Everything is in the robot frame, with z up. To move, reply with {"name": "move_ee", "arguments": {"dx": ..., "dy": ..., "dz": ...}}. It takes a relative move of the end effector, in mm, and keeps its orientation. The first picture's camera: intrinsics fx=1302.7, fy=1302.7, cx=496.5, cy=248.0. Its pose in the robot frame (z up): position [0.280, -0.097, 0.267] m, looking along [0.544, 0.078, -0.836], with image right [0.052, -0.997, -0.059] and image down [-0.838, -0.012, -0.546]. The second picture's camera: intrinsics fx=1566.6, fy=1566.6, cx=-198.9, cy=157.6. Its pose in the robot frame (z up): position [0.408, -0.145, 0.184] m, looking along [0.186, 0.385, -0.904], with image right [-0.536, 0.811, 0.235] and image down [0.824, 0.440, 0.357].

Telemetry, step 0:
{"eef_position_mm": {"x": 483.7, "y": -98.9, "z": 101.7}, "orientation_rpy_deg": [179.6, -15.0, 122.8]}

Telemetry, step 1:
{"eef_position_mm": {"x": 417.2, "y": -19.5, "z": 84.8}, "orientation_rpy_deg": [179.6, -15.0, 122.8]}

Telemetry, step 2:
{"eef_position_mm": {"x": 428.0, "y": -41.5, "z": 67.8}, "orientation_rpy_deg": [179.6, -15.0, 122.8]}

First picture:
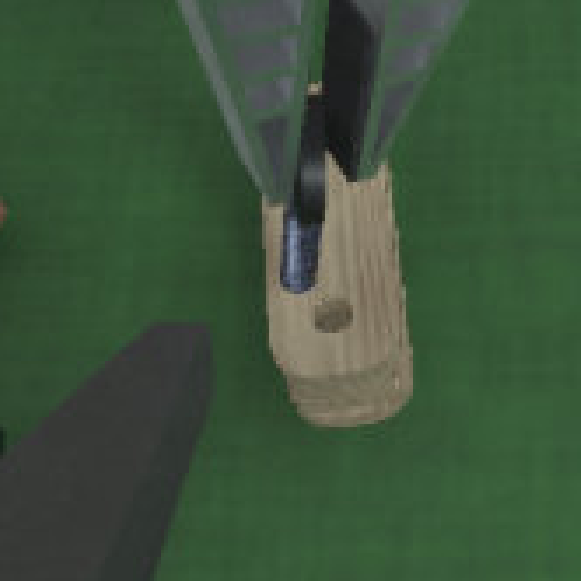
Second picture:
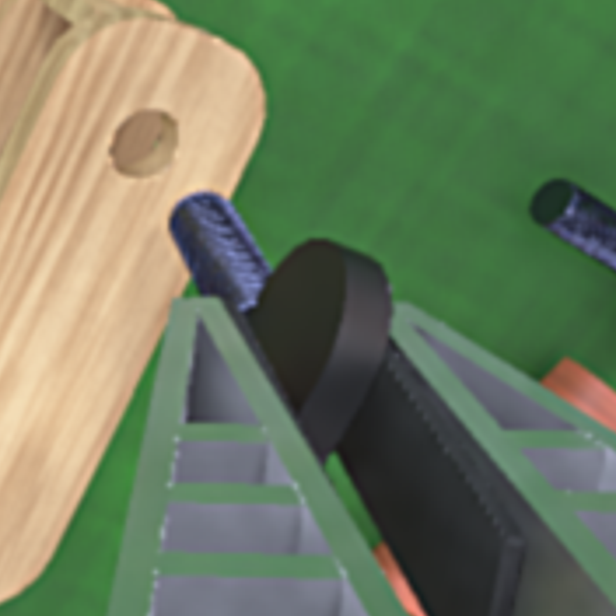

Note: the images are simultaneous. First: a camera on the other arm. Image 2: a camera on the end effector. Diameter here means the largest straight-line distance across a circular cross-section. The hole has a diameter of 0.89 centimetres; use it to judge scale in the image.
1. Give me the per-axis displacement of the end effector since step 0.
{"x": -55.7, "y": 57.4, "z": -33.9}
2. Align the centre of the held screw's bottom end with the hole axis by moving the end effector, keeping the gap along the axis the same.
{"name": "move_ee", "arguments": {"dx": -3.4, "dy": -6.4, "dz": 0.0}}
